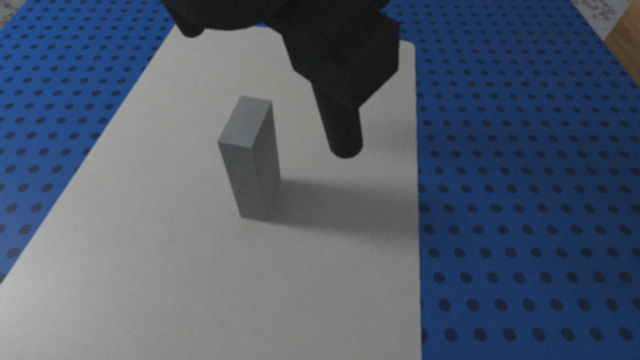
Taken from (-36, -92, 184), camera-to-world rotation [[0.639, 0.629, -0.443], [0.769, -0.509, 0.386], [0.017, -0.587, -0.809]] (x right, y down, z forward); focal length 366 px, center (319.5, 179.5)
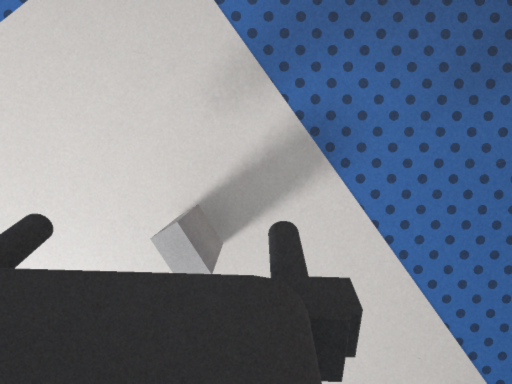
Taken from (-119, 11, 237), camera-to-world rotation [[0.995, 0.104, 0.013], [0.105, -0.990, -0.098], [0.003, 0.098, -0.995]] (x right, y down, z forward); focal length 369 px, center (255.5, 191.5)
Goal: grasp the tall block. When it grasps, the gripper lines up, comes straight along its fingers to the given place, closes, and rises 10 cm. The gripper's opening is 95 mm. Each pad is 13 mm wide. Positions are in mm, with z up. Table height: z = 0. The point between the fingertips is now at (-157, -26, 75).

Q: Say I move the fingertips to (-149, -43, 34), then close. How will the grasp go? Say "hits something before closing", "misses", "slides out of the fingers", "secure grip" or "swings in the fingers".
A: secure grip

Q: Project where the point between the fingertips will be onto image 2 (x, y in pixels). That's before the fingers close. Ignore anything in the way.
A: (190, 246)
